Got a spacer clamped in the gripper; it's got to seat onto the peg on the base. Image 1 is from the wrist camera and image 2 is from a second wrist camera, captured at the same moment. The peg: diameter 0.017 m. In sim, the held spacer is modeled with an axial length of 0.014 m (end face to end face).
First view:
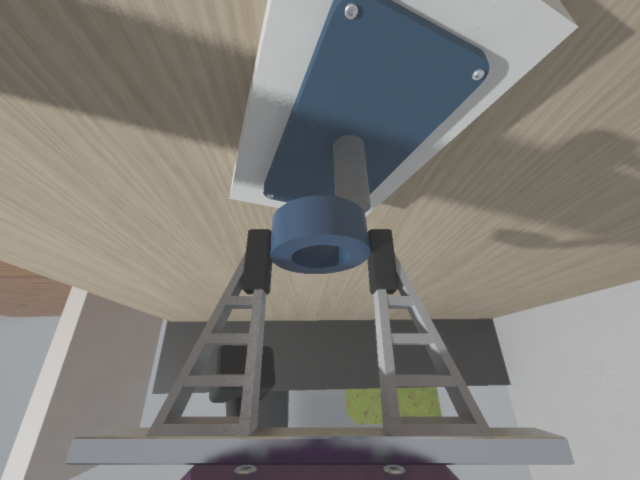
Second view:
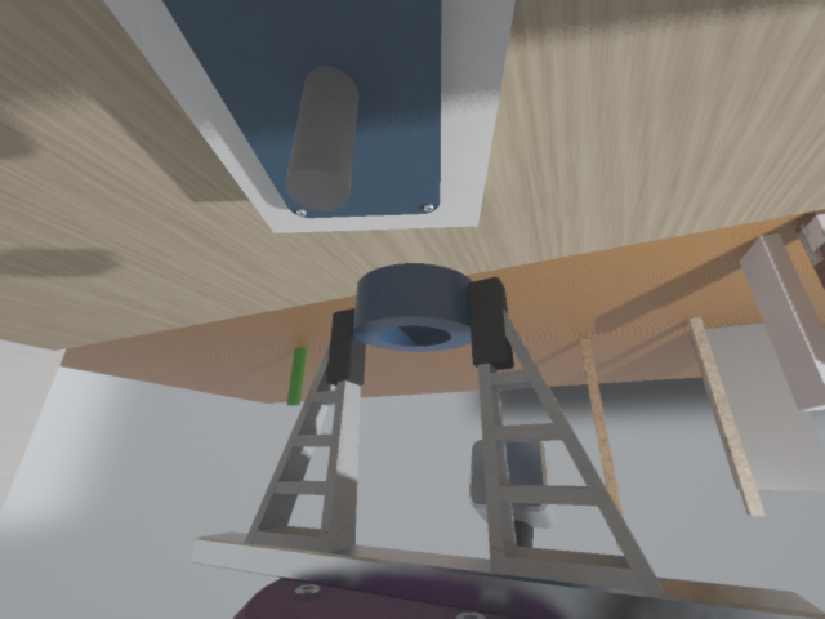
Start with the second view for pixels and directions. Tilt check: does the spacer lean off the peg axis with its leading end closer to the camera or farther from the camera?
Closer

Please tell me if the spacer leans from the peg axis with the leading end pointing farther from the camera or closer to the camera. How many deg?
Closer, 2 deg

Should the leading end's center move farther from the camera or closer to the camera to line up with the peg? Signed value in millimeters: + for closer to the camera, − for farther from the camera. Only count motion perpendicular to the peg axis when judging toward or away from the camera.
+11.8

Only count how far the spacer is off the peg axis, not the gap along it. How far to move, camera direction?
11.8 mm toward the camera.

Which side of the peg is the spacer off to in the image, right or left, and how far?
Right, 29.3 mm
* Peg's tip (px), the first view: (353, 207)
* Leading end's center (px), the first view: (318, 222)
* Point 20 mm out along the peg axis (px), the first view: (356, 245)
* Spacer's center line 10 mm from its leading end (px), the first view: (320, 246)
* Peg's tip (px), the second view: (318, 191)
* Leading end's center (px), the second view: (415, 290)
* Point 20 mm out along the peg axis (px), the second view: (309, 254)
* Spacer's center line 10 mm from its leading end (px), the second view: (415, 322)
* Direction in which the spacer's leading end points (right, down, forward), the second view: [0.02, -0.94, 0.35]
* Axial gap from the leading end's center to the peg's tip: 22.1 mm
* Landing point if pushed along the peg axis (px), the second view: (416, 227)
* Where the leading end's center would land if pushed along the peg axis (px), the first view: (318, 173)
